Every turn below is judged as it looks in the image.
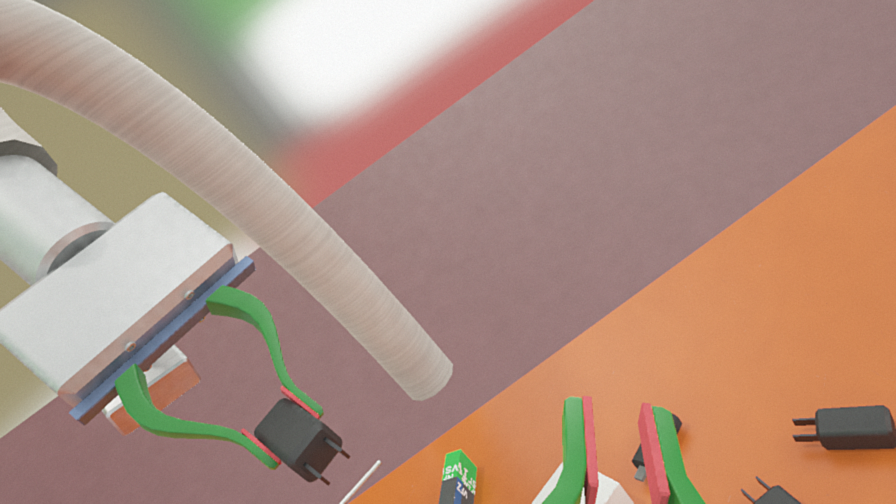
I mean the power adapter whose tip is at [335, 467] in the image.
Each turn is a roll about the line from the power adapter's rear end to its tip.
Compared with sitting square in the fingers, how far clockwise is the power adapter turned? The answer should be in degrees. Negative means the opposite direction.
-6

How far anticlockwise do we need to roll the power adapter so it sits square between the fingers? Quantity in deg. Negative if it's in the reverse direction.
-6
